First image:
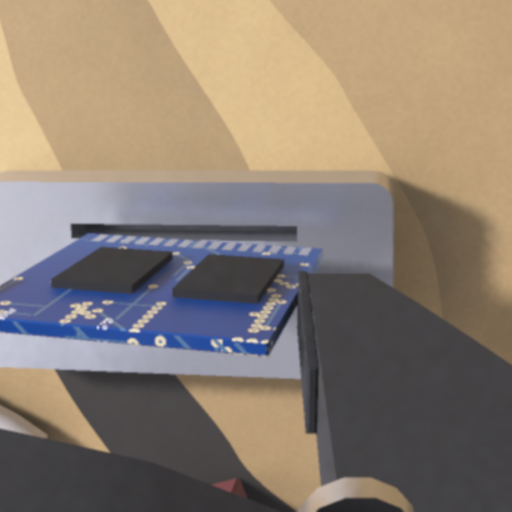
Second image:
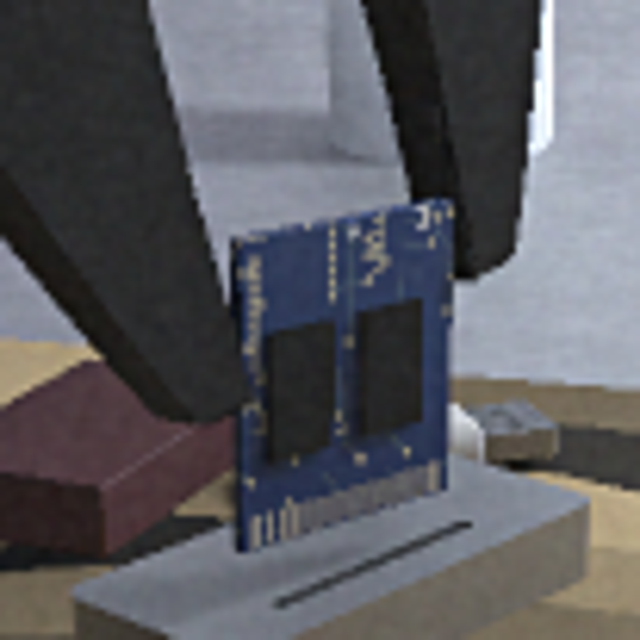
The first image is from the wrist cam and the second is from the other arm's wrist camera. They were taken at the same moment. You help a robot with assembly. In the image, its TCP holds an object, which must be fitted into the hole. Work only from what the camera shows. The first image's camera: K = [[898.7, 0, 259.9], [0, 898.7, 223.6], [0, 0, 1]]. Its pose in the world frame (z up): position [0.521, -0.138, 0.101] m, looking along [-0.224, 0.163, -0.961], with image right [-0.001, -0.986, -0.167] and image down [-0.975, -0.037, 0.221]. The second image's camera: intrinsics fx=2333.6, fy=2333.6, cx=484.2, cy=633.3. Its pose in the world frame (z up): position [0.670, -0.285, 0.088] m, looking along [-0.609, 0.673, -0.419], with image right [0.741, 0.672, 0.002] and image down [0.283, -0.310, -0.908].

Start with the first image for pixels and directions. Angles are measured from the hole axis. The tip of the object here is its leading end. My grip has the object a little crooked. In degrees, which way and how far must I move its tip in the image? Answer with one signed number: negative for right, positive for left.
3°

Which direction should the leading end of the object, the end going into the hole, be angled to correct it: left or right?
left

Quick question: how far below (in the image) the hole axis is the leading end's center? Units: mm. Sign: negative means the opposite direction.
0.1

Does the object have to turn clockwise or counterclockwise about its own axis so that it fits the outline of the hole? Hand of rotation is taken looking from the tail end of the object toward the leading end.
counterclockwise

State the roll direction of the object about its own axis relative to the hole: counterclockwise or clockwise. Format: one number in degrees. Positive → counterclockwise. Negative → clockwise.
-2
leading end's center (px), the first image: [202, 246]
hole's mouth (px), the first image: [181, 232]
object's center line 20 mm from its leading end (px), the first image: [154, 289]
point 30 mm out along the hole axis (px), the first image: [113, 294]
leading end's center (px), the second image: [345, 519]
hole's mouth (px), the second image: [375, 562]
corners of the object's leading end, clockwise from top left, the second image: [233, 551], [438, 486], [447, 489], [243, 555]
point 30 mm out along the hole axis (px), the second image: [370, 316]
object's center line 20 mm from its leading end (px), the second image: [346, 351]
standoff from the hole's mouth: 6.9 mm
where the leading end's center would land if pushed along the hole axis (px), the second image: [346, 574]
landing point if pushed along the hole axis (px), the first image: [213, 234]

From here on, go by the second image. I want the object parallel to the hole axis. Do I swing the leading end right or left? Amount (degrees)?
2° right

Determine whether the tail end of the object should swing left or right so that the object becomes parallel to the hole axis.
left

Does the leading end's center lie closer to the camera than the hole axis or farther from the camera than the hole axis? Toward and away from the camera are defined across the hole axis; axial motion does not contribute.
closer

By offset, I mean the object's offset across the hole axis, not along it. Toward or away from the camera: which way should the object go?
Away from the camera
